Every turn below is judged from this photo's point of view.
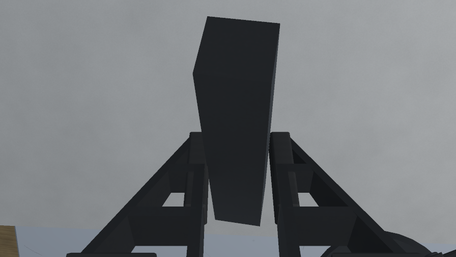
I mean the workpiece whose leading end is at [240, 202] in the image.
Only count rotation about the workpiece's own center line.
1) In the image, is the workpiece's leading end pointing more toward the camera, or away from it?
Away

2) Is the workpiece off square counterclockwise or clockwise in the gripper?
Clockwise
